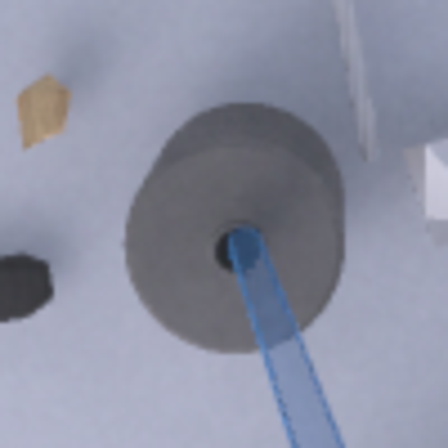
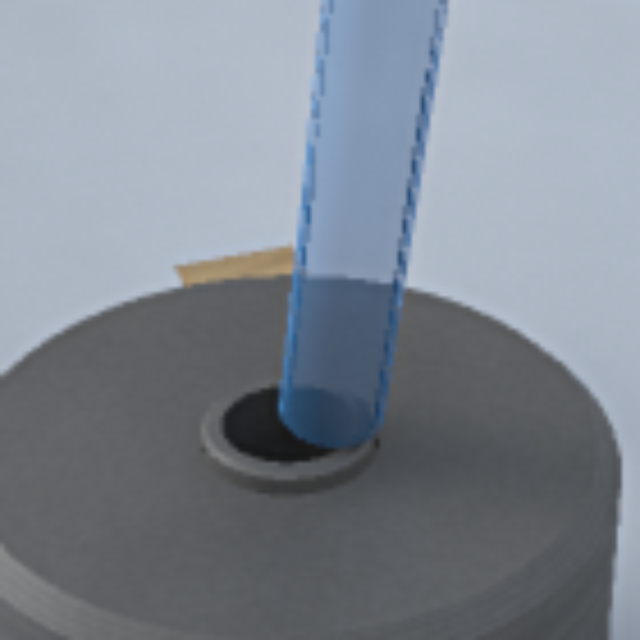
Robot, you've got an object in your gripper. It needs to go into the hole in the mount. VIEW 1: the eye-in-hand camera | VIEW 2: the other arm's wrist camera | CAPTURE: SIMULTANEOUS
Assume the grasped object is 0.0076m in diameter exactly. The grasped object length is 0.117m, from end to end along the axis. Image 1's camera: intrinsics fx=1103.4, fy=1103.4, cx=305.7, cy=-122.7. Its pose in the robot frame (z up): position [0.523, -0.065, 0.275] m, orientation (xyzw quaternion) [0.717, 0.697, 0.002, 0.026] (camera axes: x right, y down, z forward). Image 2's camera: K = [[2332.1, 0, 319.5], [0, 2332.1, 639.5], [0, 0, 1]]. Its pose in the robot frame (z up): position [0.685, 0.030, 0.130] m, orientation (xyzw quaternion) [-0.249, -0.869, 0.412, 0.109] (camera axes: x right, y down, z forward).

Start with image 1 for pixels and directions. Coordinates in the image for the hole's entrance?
(237, 251)
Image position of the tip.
(244, 242)
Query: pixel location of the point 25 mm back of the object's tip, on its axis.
(261, 289)
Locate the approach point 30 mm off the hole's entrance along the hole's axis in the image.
(222, 309)
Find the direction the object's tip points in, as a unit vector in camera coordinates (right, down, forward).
[-0.19, -0.05, 0.98]
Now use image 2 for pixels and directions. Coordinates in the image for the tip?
(331, 409)
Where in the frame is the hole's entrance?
(289, 423)
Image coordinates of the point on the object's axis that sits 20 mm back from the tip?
(360, 192)
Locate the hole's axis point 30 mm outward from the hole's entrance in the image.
(277, 34)
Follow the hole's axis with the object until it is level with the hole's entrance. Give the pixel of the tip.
(332, 425)
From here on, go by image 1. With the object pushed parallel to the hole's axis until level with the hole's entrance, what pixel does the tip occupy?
(245, 240)
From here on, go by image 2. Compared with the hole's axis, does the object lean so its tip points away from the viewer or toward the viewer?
Away
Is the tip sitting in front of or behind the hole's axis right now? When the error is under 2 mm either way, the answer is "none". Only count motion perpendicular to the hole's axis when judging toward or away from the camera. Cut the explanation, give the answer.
none
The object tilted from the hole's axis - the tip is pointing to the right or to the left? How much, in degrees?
Left, 6°
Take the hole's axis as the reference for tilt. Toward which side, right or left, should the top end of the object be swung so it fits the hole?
left
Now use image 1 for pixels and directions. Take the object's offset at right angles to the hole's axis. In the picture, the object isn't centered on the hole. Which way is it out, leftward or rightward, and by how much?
Rightward, 1.2 mm
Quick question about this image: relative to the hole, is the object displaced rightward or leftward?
It's displaced rightward.
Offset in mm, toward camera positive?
2.9 mm
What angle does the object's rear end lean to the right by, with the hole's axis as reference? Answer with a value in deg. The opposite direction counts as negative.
12
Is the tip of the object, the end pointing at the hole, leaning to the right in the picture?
No
